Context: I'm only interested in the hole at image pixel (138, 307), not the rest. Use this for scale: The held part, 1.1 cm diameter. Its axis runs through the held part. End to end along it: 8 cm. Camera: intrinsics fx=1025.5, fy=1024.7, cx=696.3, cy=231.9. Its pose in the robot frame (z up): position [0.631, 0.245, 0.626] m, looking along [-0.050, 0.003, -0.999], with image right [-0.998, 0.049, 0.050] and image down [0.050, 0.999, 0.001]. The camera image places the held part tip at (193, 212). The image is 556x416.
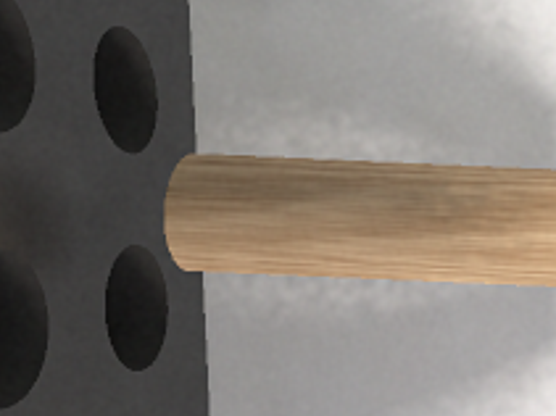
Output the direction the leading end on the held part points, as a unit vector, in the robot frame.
[1.00, -0.09, -0.03]

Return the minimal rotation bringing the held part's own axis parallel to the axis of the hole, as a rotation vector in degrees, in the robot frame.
[0, -2, 5]

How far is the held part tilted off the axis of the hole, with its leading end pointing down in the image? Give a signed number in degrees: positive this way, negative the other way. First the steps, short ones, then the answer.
Leading end at (193, 212)
30 mm back along its center line: (516, 226)
If it were straight, that would be at (517, 196)
The difference has a component of 29.6 px down in the image
At about 10.61 px/mm, that's 29.6 / 10.61 = 2.8 mm
Its tail end leans asin(2.8 / 30) = 5° that way, so its leading end points up in the image
Answer: -5

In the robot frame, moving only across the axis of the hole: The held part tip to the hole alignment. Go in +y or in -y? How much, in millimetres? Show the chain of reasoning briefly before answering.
Move down in the image ≈ 8.8 mm, along [0.00, 1.00, 0.01]
Move away from the camera ≈ 3.9 mm, along [0.00, 0.01, -1.00]
y: 8.8 × 1.0 + 3.9 × 0.01 = 8.8 mm
Answer: +y, 8.8 mm

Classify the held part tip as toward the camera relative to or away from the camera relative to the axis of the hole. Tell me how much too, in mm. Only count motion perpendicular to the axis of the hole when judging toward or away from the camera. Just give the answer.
toward, 3.9 mm

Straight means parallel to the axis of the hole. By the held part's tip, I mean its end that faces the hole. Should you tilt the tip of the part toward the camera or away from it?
toward
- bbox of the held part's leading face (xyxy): [164, 153, 220, 270]
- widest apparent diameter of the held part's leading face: 118 px
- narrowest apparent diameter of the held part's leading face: 55 px
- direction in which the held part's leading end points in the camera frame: [-1.00, -0.04, -0.02]
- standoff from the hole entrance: 7.3 mm
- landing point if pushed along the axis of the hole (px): (113, 216)
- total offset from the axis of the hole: 9.6 mm
